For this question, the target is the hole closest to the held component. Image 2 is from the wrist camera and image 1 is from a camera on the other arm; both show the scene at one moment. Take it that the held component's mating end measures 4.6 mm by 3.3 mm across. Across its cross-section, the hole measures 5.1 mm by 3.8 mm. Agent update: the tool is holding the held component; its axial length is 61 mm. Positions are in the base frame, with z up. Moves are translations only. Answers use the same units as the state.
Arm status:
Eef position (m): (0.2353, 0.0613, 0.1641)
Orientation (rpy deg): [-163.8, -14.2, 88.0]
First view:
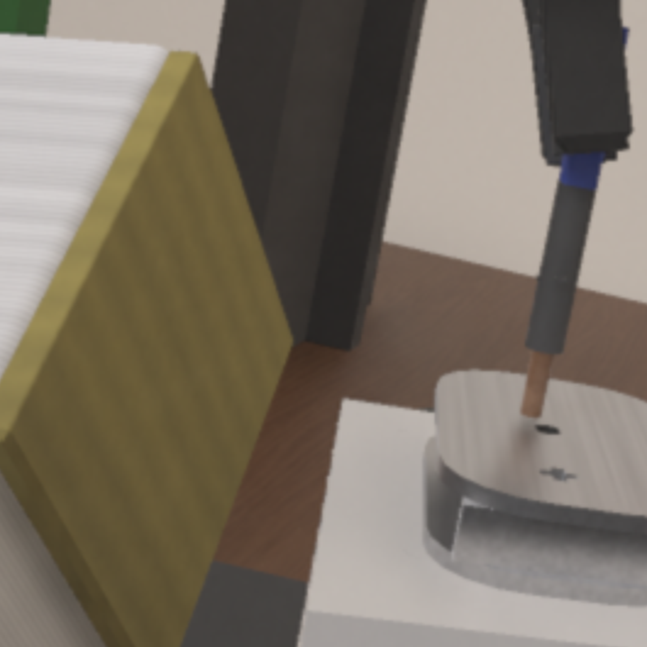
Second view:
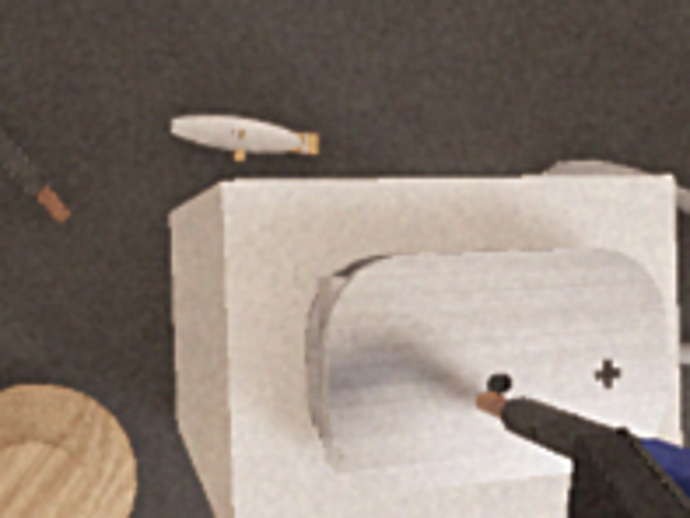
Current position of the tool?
(0.2353, 0.0613, 0.1641)

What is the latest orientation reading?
[-163.8, -14.2, 88.0]

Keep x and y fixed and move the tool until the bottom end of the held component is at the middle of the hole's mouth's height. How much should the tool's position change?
(0.0000, 0.0000, -0.0012)
